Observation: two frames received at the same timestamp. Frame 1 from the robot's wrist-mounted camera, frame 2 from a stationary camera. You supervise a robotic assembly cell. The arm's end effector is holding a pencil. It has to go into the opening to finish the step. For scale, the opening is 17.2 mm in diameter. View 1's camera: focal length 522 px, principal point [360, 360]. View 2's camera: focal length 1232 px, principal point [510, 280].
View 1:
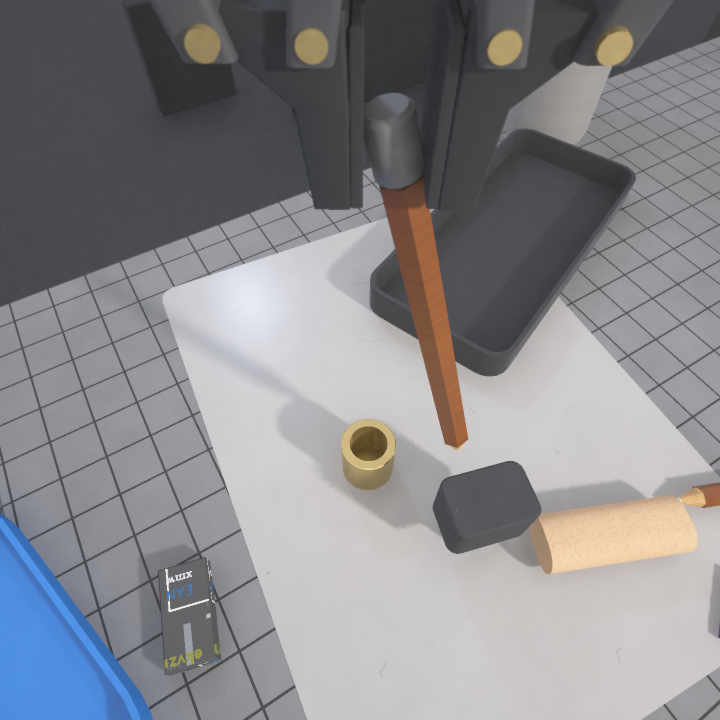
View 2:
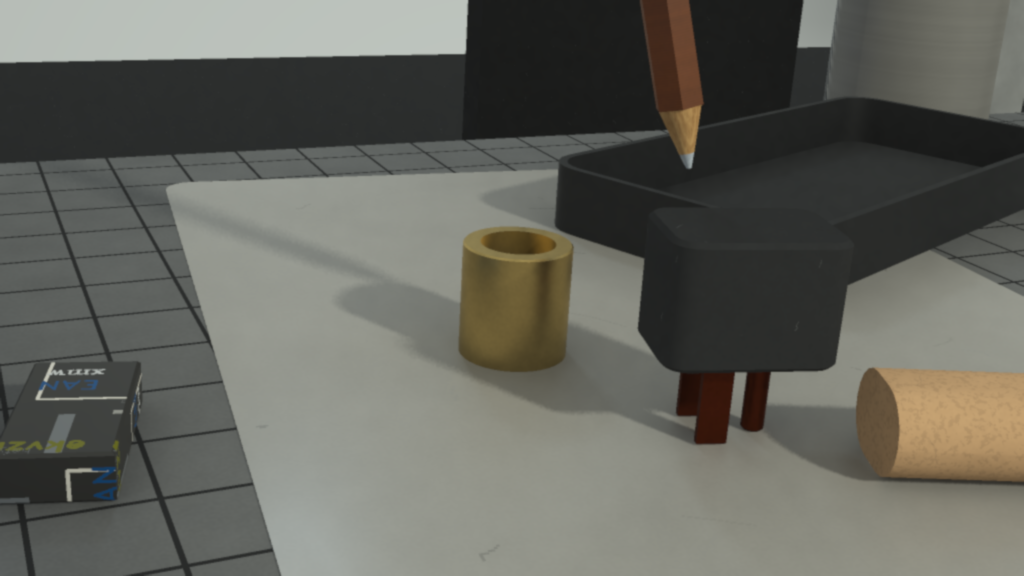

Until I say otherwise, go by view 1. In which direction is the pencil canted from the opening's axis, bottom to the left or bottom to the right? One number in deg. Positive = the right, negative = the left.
14

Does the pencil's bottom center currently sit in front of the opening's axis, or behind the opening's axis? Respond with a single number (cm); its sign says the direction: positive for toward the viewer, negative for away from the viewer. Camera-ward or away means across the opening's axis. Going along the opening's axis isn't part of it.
0.5

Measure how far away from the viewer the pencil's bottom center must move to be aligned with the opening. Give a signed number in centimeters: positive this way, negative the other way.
0.5

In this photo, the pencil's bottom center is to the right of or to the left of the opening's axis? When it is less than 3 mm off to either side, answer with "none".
right

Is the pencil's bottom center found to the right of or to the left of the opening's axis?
right

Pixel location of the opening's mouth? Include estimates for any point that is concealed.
[368, 443]

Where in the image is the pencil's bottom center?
[458, 449]

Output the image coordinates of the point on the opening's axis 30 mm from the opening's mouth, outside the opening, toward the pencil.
[369, 412]

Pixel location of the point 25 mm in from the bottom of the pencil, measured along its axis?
[452, 421]

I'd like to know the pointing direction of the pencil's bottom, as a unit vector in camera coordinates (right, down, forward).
[0.24, 0.56, 0.80]

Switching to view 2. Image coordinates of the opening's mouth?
[518, 242]

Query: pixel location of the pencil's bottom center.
[688, 168]

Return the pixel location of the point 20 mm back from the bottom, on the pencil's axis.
[674, 71]

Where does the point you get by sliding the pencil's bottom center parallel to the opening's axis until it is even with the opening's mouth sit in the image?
[677, 275]

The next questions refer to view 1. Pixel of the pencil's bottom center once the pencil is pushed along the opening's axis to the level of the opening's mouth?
[449, 471]

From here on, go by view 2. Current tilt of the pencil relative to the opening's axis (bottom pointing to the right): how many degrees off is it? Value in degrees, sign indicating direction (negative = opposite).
14

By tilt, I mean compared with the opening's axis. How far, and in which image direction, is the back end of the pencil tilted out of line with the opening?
14° to the left
